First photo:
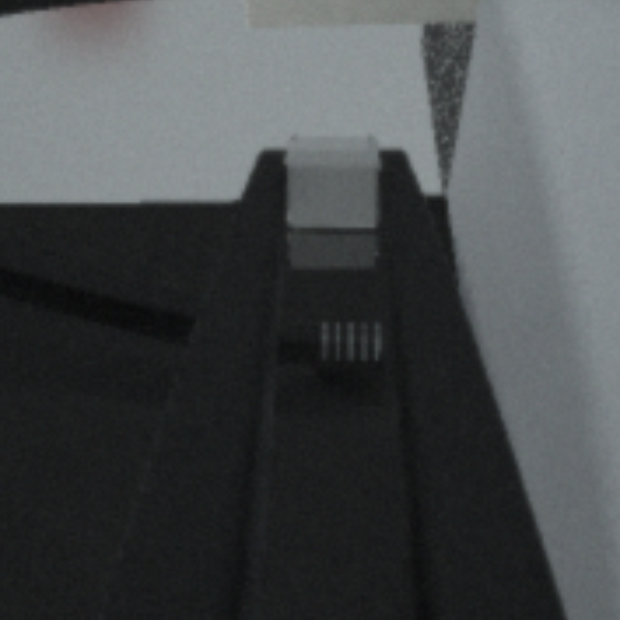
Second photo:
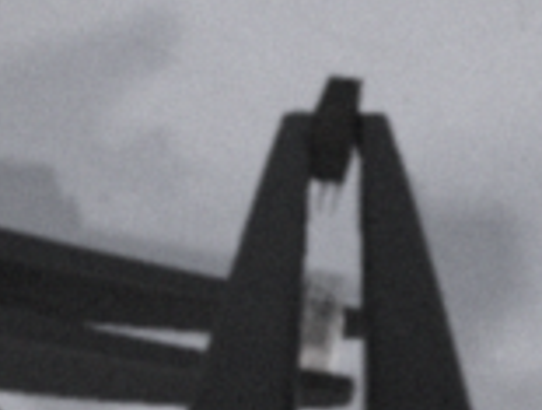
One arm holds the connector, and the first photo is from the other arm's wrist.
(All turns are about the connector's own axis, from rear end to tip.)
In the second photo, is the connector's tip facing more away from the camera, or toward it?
Away
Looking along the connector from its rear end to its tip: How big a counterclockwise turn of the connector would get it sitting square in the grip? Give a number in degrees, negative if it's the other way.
+10
